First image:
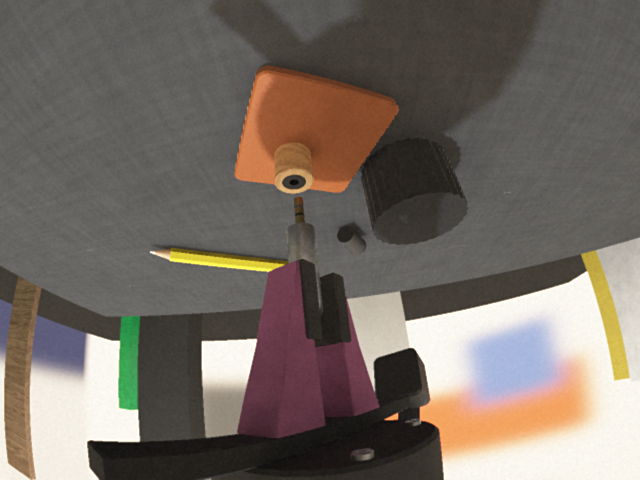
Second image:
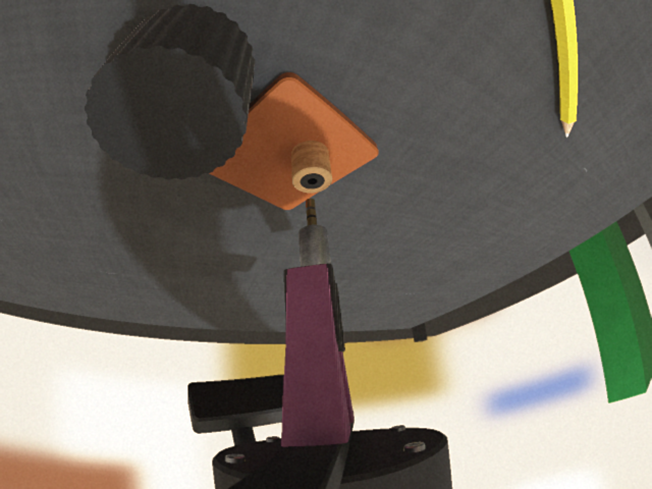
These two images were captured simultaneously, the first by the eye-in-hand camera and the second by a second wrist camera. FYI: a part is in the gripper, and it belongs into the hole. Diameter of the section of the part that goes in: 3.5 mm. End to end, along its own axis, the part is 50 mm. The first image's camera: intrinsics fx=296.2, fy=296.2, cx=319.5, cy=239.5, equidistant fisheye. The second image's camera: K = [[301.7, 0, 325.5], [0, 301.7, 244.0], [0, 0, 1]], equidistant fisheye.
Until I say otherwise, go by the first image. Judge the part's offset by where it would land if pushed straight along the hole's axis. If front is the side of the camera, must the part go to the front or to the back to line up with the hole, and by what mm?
To the back, 1 mm.
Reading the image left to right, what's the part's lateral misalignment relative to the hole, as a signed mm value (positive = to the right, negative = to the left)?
+1 mm
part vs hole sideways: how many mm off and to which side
1 mm, right
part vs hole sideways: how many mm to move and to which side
1 mm, left
